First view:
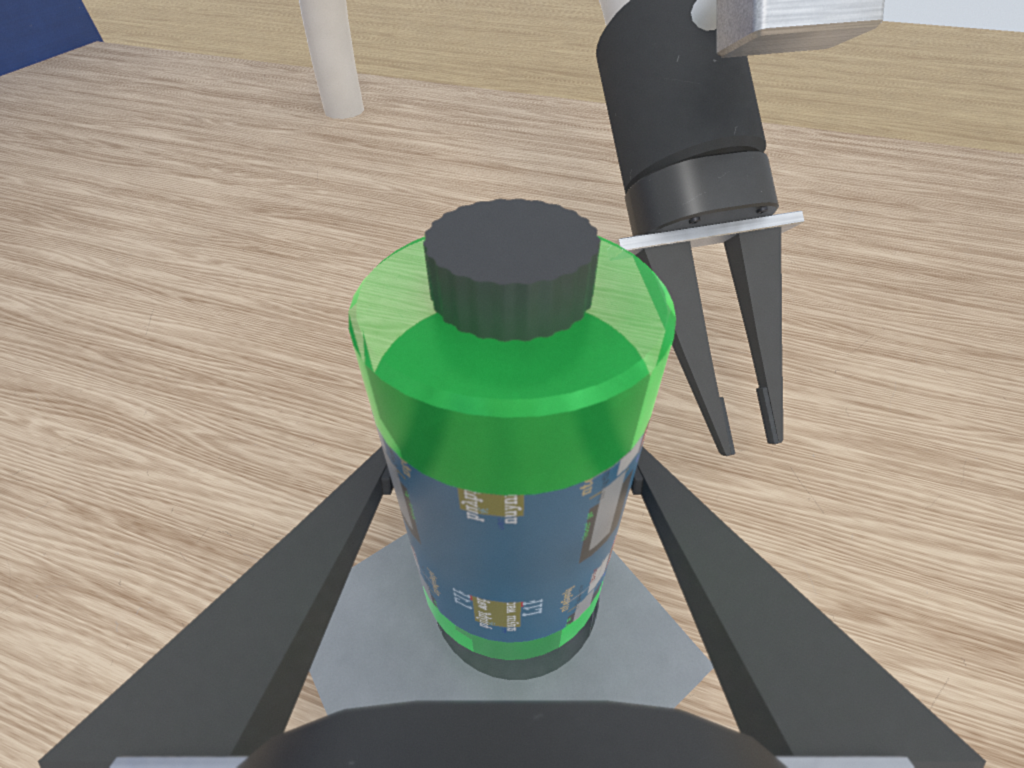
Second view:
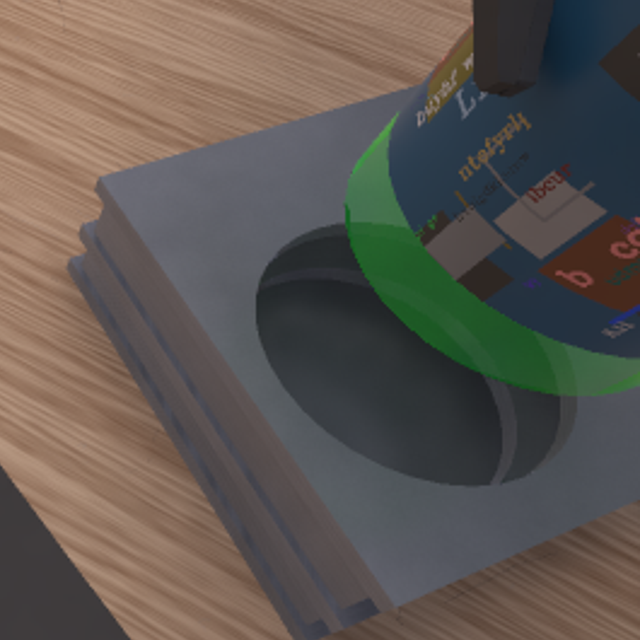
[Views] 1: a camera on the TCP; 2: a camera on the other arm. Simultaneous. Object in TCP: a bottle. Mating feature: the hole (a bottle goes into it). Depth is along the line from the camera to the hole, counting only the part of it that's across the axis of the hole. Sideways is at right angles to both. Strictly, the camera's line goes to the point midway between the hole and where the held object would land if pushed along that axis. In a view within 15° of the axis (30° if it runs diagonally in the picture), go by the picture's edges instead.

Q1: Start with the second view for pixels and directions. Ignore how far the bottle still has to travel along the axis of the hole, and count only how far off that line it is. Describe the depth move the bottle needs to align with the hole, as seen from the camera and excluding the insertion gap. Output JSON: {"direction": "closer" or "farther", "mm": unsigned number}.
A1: {"direction": "closer", "mm": 4}

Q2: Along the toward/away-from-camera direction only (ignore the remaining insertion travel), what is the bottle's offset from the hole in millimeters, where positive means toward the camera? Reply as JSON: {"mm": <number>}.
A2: {"mm": -4}

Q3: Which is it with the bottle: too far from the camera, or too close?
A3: Too far from the camera, 4 mm.

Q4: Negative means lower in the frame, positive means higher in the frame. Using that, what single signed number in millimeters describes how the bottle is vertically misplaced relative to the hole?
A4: +1 mm

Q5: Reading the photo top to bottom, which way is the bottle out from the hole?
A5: Toward the top

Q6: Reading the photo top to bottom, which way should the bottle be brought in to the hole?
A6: Toward the bottom

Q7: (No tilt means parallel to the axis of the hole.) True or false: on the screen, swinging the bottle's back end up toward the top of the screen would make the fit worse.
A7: False

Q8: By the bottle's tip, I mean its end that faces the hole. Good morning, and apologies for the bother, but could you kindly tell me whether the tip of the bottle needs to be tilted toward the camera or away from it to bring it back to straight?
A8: Toward

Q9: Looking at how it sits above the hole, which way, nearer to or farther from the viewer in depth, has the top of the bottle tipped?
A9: Toward the viewer

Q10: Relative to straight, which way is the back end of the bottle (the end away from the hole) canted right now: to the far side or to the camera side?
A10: Camera side
